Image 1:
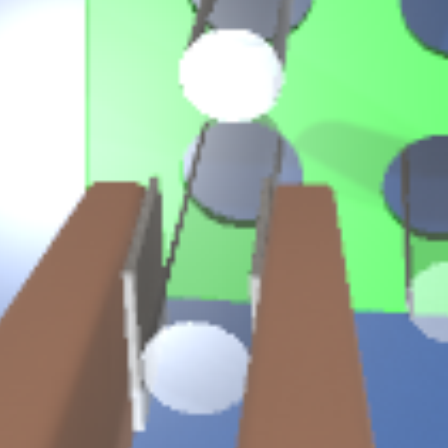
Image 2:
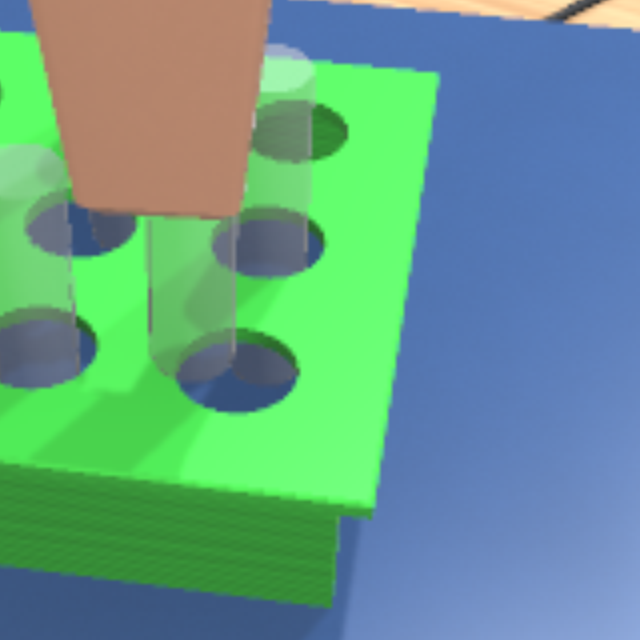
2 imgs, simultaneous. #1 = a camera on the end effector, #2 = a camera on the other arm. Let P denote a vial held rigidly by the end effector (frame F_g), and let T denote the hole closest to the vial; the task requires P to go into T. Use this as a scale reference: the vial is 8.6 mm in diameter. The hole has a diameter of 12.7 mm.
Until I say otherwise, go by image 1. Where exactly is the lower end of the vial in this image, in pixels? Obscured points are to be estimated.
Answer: (241, 141)

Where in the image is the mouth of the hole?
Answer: (242, 175)

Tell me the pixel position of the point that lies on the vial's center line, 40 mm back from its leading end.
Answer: (196, 366)

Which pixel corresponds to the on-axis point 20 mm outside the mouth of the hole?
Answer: (225, 273)

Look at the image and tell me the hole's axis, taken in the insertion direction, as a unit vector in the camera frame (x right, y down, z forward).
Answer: [0.03, -0.43, 0.90]

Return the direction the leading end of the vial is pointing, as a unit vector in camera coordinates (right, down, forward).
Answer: [0.04, -0.44, 0.90]

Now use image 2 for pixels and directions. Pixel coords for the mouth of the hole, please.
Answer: (236, 369)

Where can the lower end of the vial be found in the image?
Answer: (192, 356)

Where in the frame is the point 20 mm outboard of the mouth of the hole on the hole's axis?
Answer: (237, 213)

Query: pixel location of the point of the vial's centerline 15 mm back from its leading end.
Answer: (191, 240)

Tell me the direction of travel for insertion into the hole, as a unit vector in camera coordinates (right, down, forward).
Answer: [-0.01, 0.70, 0.71]

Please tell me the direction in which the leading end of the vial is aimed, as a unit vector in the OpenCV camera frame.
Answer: [-0.01, 0.69, 0.72]

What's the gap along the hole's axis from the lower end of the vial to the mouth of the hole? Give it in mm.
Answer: 1.3 mm

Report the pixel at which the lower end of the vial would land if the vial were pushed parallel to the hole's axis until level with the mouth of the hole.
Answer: (192, 365)

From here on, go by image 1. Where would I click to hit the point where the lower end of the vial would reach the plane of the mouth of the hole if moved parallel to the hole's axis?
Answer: (242, 136)

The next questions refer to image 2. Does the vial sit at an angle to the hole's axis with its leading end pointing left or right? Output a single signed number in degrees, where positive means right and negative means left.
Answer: 0

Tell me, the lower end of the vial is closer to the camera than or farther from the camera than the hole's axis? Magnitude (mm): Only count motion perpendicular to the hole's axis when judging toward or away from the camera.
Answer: farther, 0.7 mm

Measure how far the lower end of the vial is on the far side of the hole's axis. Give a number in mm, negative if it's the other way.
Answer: +0.7

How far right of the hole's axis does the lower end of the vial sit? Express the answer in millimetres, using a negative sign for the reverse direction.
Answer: -4.5

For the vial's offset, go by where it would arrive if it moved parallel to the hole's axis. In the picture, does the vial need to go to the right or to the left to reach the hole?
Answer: It needs to go to the right.
